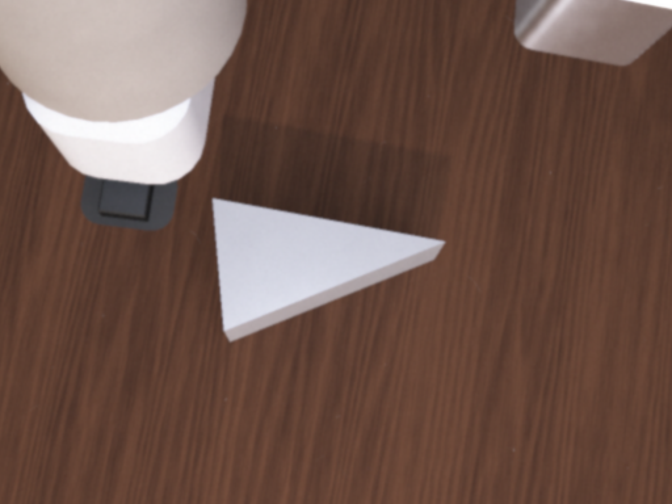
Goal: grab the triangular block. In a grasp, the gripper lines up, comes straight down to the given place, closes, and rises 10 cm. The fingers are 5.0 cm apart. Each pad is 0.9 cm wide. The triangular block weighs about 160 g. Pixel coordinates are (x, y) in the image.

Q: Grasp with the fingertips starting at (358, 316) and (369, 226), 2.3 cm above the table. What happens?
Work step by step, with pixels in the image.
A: Way in: clear.
The fingers overlap it by 1.8 cm from their tips.
Width at the pads: 2.6 cm
Once gripped, the pads press on it about 15° from head-on.
Weight: about 160 g
Center of mass: (294, 265), 3.8 cm horizontally from the middle of where it's gripped
The pads can hold that.
Answer: It's held firmly, and lifts cleanly.
